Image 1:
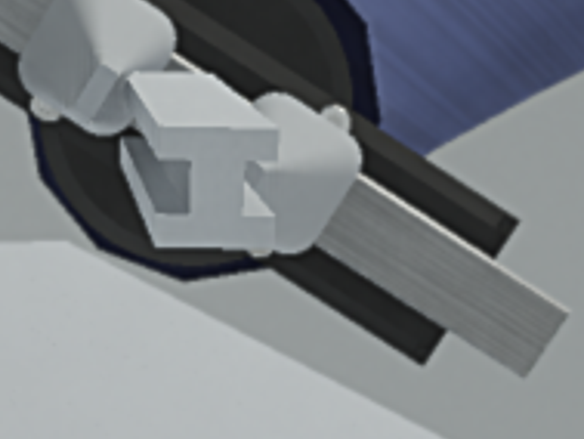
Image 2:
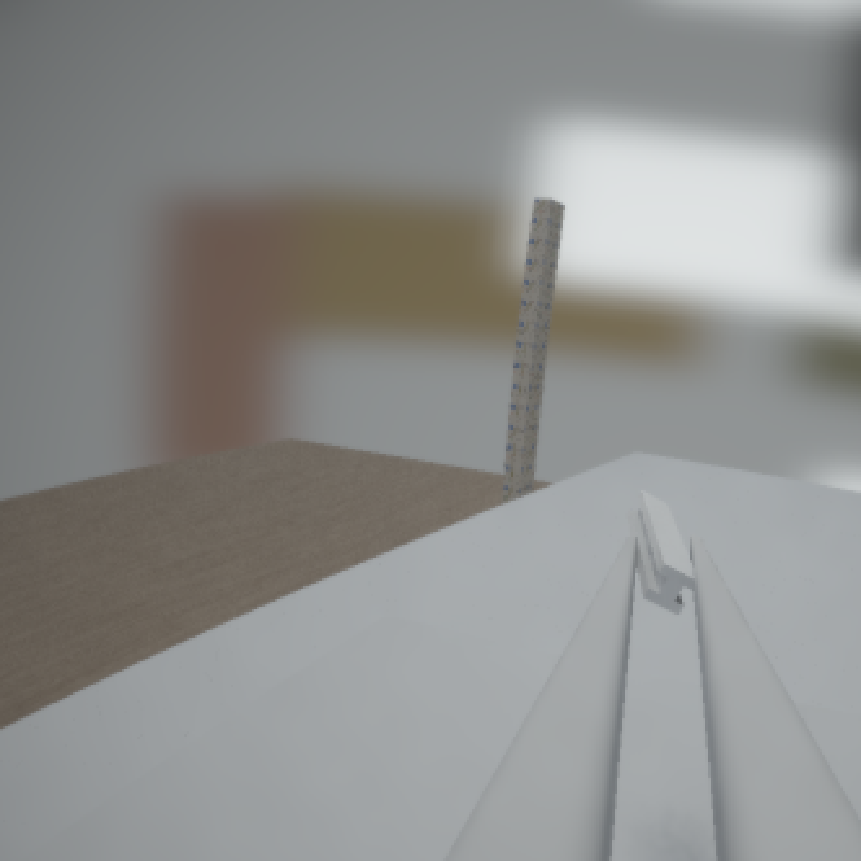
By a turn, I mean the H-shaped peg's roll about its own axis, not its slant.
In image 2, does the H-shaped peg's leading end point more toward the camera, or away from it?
Away

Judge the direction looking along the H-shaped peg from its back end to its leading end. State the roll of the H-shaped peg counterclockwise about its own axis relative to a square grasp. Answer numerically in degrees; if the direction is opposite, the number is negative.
-31

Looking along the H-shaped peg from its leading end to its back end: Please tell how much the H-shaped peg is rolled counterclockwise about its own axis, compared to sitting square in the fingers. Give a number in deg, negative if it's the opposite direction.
+31
